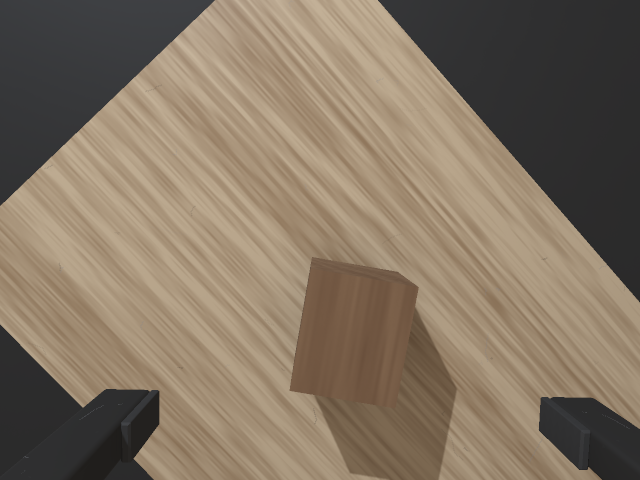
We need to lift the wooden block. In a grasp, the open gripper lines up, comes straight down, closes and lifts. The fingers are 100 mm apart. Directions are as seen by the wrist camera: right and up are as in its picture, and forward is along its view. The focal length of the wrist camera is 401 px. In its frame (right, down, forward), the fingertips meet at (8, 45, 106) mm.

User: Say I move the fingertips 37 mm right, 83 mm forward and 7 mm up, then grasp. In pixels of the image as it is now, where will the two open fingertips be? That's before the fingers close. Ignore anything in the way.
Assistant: (308, 318) and (520, 323)

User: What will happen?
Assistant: A finger hits the wooden block on the way in.

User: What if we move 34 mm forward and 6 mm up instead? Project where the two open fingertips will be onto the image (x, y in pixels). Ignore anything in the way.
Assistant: (199, 348) and (485, 354)

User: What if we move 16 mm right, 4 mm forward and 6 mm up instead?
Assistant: (225, 377) and (588, 384)

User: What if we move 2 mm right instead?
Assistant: (167, 406) and (545, 413)

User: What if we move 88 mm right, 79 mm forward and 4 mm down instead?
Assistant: (420, 342) and (635, 346)

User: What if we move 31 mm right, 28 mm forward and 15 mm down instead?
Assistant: (285, 416) and (585, 421)

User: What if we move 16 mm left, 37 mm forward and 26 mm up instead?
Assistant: (157, 290) and (437, 296)
